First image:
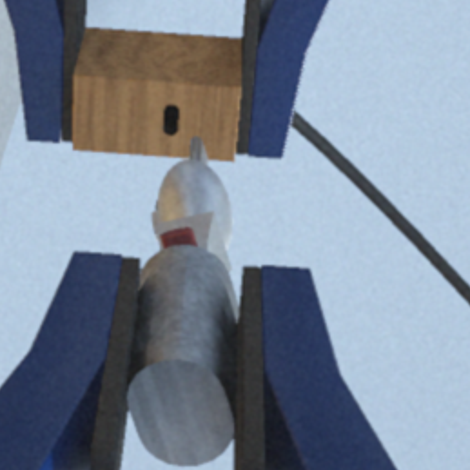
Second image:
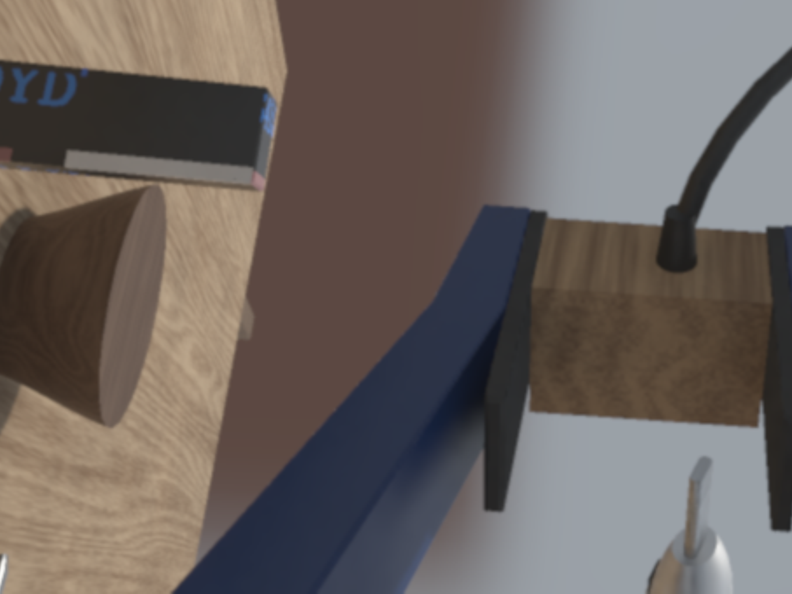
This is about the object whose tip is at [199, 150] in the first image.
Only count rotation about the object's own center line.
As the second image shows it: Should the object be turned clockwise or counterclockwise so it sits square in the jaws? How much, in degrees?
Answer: Counterclockwise, 19°

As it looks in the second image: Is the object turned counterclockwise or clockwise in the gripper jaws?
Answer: Clockwise

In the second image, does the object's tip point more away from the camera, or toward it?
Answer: Toward

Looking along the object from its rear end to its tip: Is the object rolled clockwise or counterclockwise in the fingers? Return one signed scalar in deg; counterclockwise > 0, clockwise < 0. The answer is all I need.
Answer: 19

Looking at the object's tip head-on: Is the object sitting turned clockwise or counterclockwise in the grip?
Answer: Clockwise
